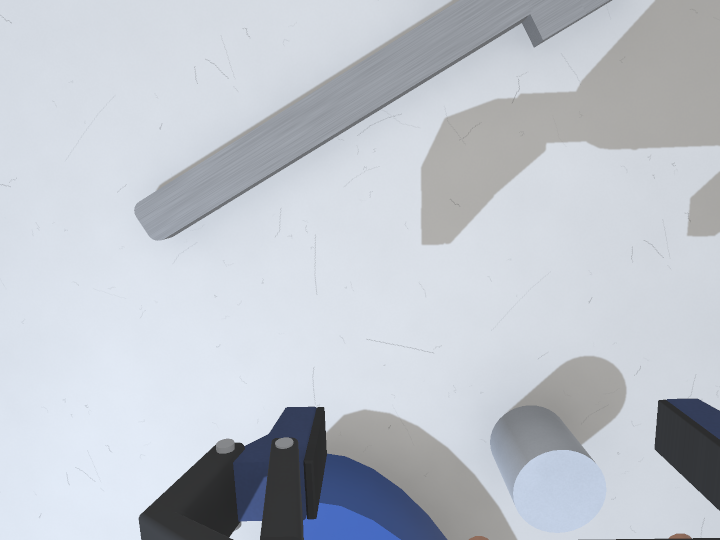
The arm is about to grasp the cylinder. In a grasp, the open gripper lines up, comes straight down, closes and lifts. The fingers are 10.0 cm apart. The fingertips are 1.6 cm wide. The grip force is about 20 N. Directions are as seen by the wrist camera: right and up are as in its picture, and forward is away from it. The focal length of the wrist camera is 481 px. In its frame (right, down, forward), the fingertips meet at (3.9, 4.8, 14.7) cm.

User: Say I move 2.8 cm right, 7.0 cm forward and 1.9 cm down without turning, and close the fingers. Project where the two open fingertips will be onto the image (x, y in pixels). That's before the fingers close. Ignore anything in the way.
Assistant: (399, 421) and (623, 416)

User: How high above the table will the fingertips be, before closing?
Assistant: 1.6 cm

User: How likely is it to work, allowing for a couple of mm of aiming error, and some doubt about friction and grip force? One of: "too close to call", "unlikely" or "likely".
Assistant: unlikely
